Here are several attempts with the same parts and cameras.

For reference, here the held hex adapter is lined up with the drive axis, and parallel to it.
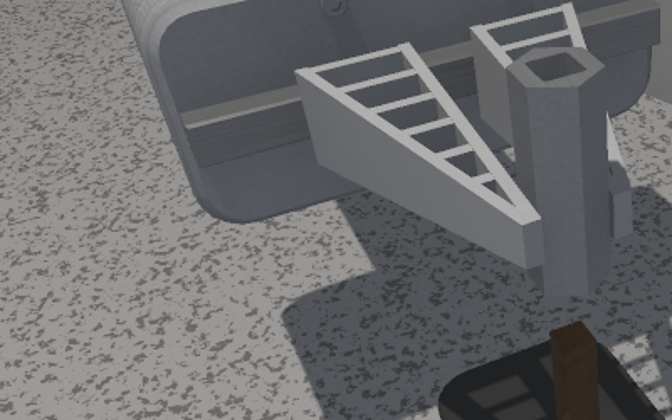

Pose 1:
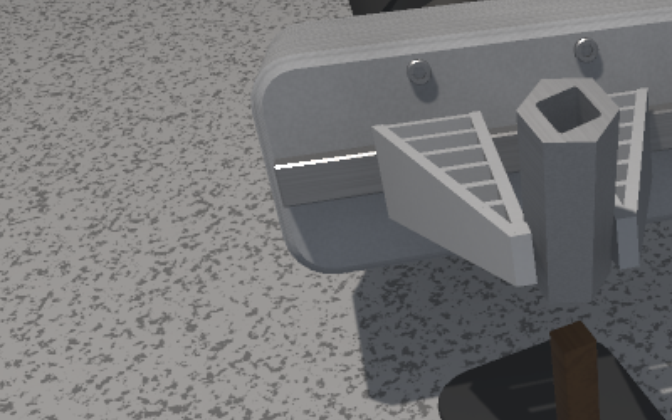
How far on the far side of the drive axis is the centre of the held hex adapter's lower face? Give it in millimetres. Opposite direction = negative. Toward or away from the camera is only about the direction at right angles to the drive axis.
1.2
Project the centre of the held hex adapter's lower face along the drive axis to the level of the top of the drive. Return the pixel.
(572, 331)

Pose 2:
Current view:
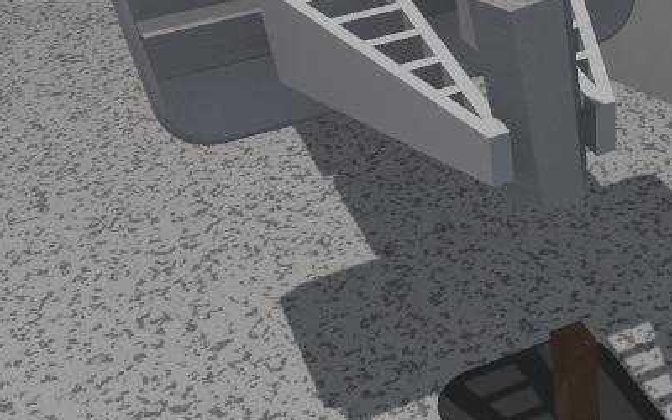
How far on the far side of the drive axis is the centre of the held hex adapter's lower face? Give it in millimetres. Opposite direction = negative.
5.0
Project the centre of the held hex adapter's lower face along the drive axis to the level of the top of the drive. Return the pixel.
(558, 318)

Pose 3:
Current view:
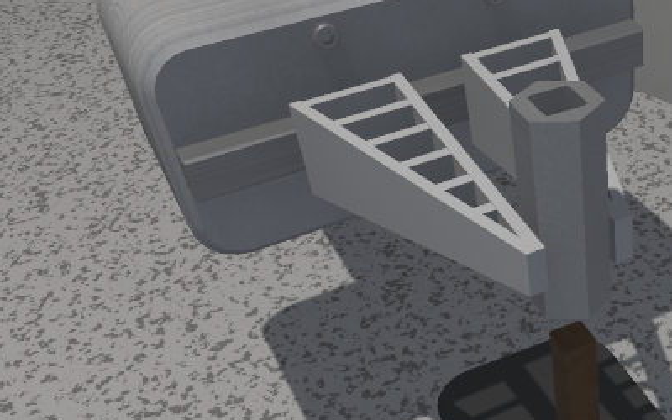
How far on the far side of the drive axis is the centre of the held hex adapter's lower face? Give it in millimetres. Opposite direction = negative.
0.2
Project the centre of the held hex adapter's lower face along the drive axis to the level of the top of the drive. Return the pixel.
(572, 335)

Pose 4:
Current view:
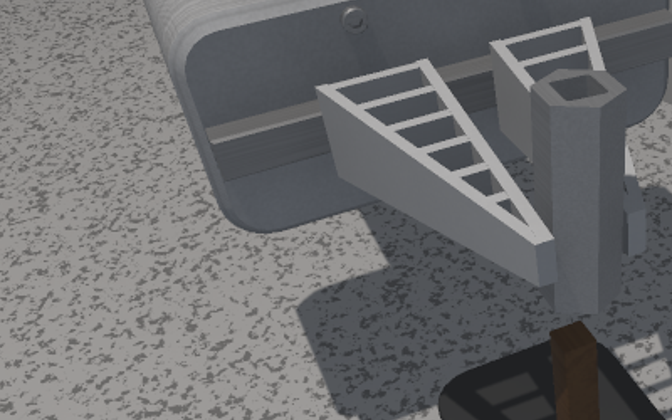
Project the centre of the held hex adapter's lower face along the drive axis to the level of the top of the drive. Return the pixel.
(581, 335)

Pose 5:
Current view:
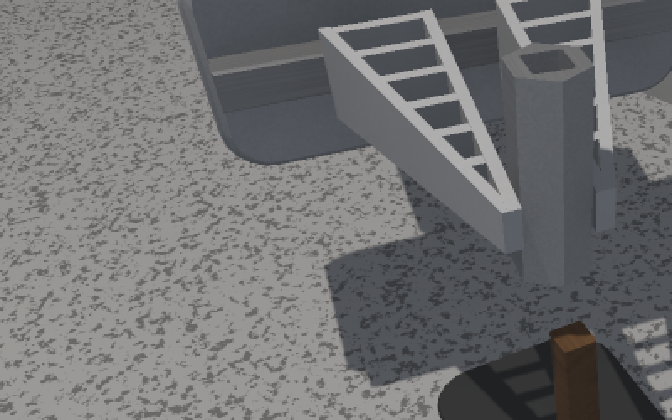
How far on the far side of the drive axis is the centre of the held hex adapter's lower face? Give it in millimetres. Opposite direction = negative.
6.0
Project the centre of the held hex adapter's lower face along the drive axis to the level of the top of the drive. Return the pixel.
(555, 315)

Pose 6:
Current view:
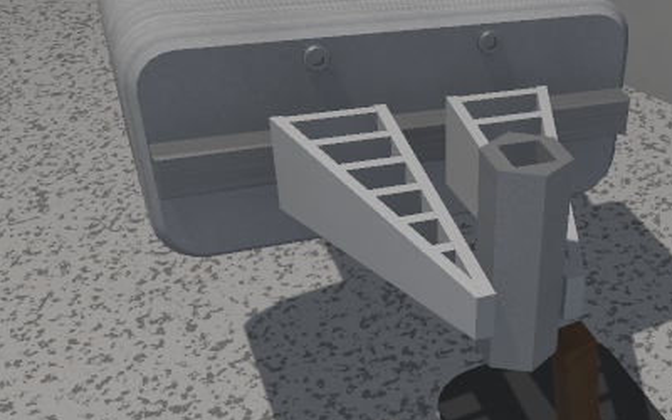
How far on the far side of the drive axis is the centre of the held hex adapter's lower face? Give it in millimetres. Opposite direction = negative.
-3.9
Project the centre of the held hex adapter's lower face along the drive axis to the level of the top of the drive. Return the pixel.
(516, 356)

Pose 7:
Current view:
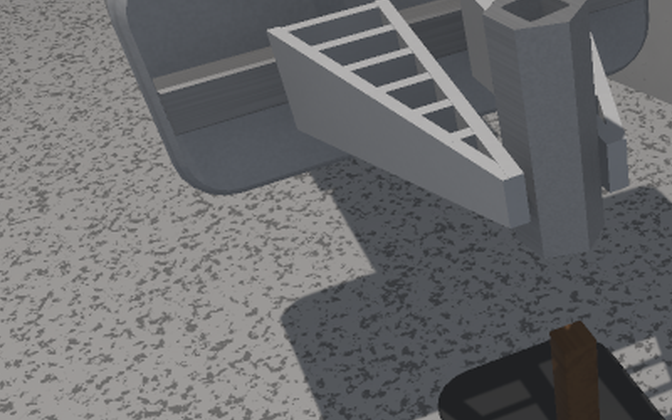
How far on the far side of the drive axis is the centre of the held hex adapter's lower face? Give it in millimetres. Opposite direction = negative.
-2.3
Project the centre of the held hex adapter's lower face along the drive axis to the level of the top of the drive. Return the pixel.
(568, 345)
